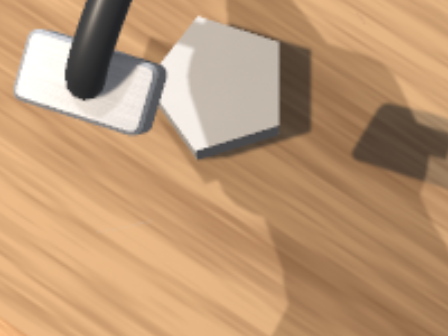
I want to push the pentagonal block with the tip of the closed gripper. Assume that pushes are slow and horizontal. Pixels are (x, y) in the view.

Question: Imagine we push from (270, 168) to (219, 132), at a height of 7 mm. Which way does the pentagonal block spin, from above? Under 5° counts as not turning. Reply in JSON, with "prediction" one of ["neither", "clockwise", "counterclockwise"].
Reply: {"prediction": "clockwise"}
